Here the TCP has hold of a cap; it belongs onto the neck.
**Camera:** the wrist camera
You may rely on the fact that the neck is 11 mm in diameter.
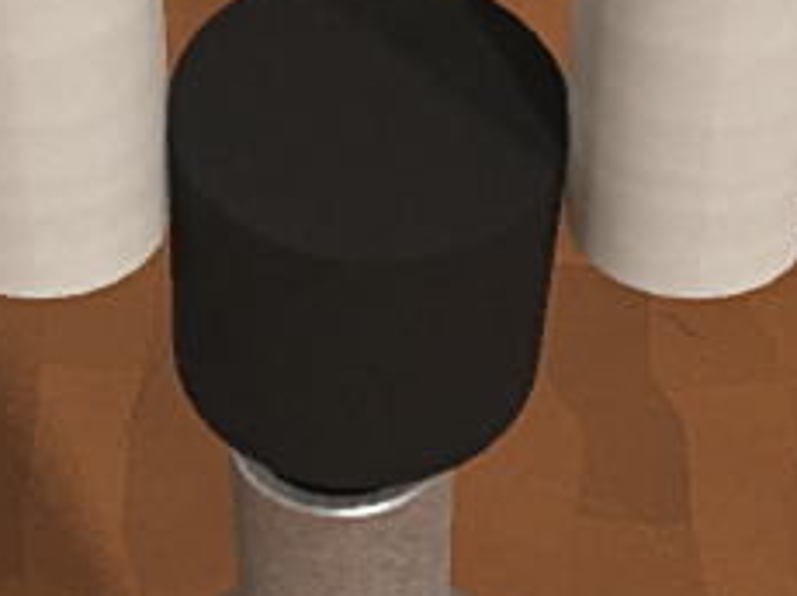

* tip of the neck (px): [341, 427]
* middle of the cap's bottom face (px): [356, 342]
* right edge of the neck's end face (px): [454, 427]
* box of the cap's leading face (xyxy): [173, 205, 537, 492]
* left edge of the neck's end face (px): [228, 428]
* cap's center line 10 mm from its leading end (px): [364, 201]
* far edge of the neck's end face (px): [341, 347]
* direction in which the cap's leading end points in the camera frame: [-0.04, 0.63, 0.77]
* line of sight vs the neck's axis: 43.0°
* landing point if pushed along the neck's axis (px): [356, 435]
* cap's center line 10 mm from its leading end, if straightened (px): [356, 183]

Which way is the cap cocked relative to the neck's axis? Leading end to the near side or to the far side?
far side

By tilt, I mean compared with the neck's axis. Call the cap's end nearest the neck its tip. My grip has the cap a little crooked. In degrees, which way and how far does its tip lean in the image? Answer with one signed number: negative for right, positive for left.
2.0°

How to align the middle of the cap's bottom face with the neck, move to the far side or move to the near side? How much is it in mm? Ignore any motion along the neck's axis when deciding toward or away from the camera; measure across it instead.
1 mm to the far side

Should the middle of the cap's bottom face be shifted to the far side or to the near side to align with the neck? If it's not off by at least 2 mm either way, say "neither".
neither
